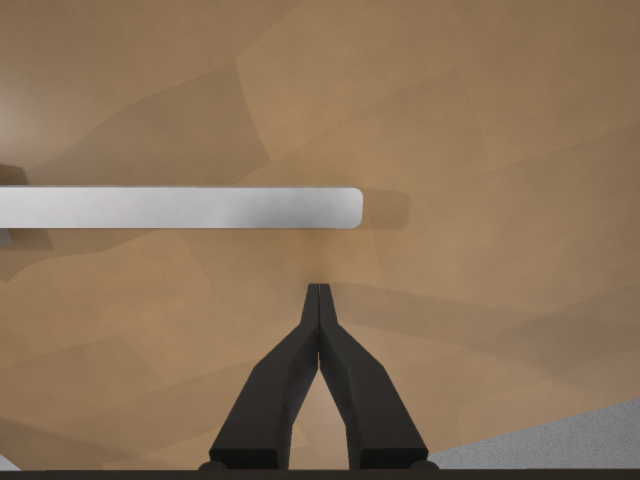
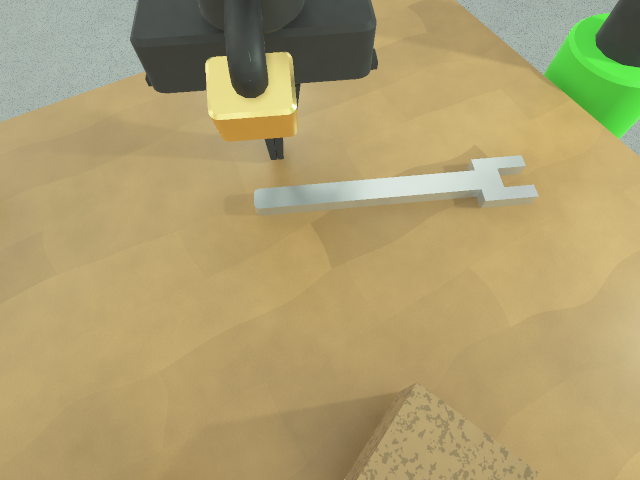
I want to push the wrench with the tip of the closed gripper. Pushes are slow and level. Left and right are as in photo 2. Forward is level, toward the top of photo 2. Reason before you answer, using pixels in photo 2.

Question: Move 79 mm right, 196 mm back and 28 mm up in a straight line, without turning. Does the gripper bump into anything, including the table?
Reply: Path of the gripper's tip: [276, 148] to [424, 454]
Height above the table: 5 mm to 32 mm
After 30 mm, a finger hits the wrench at [290, 187].
Answer: Yes
